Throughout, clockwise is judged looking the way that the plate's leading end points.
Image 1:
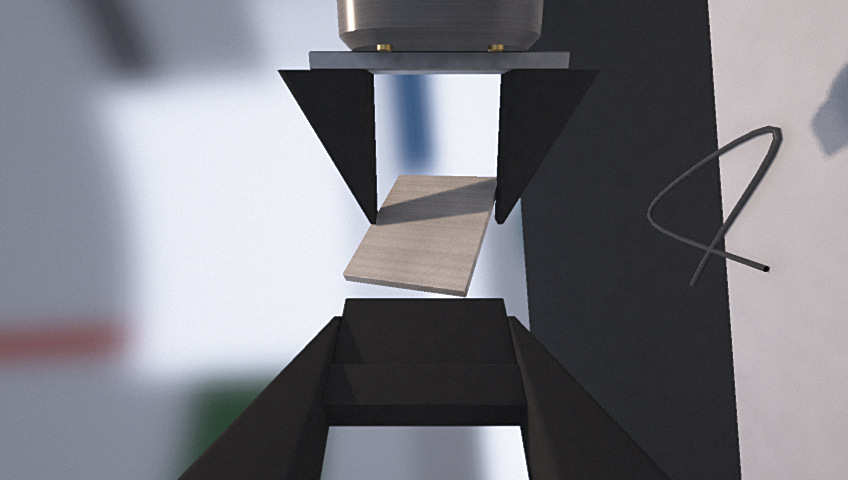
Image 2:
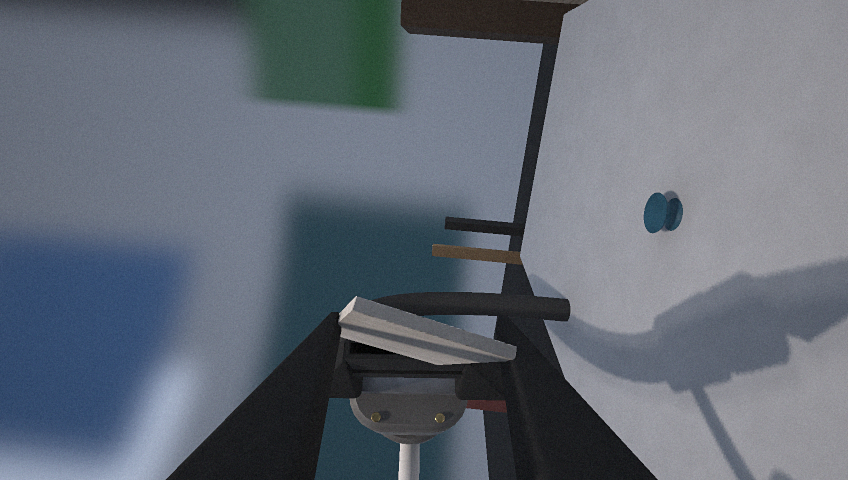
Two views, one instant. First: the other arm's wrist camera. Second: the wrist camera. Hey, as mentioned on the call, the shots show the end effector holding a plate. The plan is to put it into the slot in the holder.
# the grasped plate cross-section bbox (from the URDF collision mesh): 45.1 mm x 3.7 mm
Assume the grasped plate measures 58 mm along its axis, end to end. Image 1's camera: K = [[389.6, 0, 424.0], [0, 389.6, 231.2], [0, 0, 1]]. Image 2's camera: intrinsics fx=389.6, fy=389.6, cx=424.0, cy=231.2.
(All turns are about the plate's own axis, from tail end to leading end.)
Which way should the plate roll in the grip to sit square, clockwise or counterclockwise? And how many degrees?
Counterclockwise, 13°
